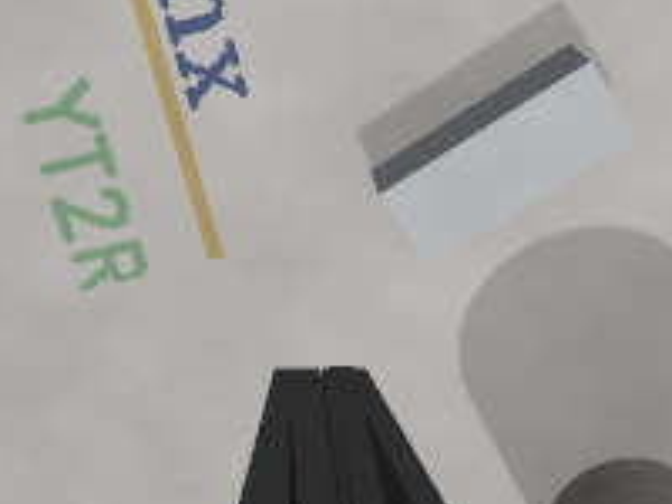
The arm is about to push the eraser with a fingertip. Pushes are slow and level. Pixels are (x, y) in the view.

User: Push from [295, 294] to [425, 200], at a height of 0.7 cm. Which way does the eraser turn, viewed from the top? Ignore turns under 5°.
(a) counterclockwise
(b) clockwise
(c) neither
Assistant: c
